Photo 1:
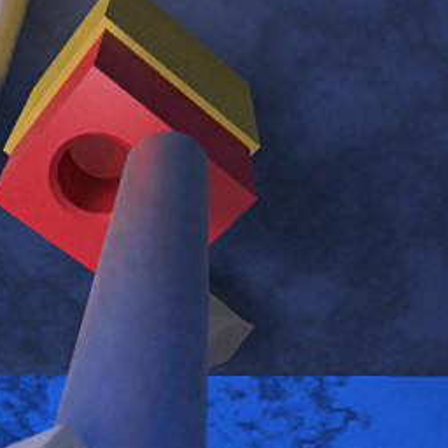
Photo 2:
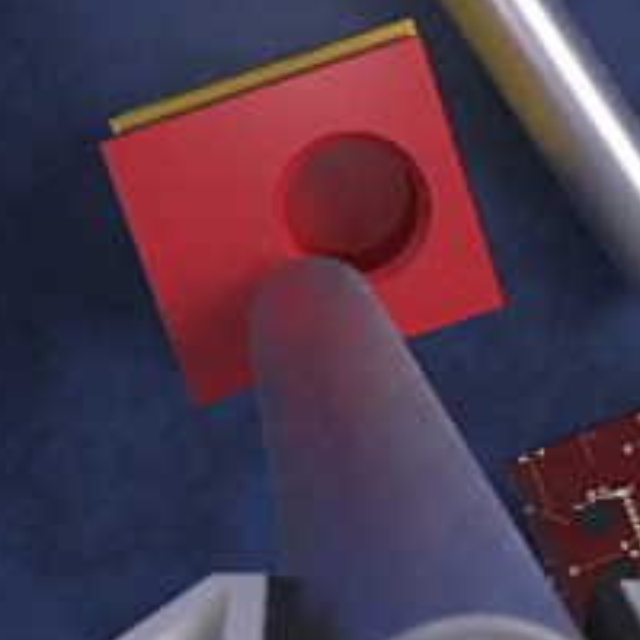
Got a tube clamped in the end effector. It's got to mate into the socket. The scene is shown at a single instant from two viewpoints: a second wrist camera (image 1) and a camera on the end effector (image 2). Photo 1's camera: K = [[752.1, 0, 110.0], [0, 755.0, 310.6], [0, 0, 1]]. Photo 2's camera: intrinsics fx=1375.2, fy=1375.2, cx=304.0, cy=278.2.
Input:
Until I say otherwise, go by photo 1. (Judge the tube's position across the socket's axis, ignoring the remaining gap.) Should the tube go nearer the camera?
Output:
No

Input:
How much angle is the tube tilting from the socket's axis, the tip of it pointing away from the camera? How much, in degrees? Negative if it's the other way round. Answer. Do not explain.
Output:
3

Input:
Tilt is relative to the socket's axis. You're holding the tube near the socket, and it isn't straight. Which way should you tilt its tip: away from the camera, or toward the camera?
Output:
toward

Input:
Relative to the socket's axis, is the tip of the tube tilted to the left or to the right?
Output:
right

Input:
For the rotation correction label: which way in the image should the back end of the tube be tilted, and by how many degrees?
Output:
Right, 2°

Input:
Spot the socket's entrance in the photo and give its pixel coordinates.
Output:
[97, 179]

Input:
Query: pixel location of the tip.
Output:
[167, 172]

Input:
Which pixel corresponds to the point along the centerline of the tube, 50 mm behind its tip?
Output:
[151, 283]

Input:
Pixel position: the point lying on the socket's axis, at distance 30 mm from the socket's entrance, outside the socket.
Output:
[82, 246]

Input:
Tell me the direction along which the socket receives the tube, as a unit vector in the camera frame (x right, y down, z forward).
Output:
[0.09, -0.58, 0.81]

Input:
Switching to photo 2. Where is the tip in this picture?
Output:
[313, 321]

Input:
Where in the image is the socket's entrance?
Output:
[351, 210]

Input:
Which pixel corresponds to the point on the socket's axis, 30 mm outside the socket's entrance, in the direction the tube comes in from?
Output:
[360, 244]

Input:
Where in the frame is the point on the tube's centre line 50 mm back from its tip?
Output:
[350, 424]

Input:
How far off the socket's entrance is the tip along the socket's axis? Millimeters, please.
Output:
3 mm

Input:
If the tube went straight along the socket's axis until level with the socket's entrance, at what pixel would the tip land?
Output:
[313, 316]

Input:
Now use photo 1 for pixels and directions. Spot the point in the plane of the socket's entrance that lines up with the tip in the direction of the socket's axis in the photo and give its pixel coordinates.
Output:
[167, 166]
